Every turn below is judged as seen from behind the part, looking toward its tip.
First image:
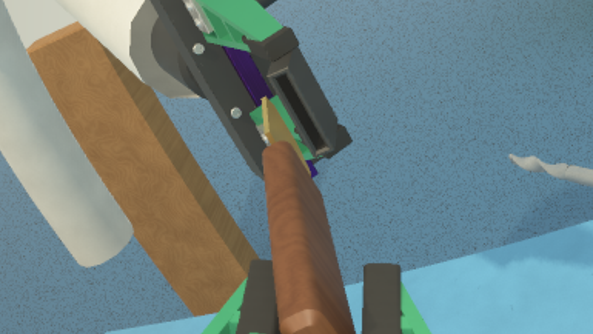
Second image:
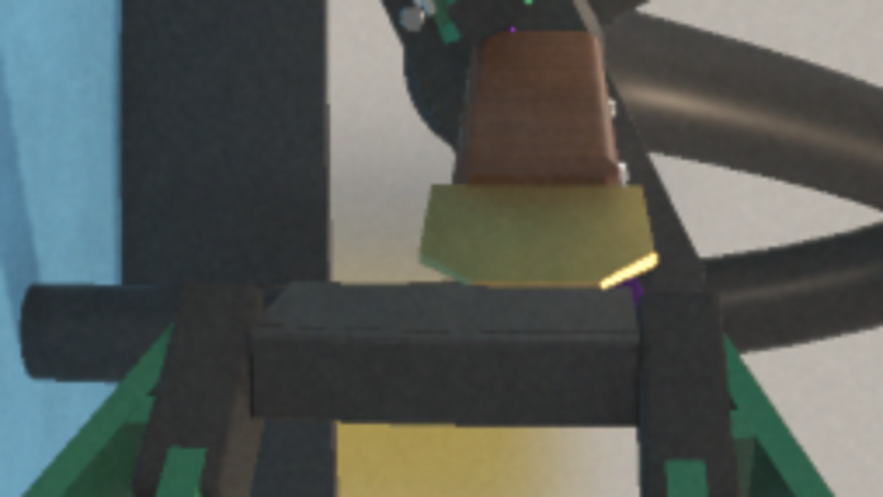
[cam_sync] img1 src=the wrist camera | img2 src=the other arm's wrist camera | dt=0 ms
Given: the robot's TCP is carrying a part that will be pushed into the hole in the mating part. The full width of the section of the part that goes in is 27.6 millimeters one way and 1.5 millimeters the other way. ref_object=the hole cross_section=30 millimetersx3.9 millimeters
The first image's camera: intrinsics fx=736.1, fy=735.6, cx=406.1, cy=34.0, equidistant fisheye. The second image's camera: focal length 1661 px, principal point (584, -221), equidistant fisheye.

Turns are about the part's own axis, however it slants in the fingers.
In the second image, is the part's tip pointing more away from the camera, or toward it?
toward

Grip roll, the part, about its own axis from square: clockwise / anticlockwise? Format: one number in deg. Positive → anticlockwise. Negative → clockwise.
+26.6
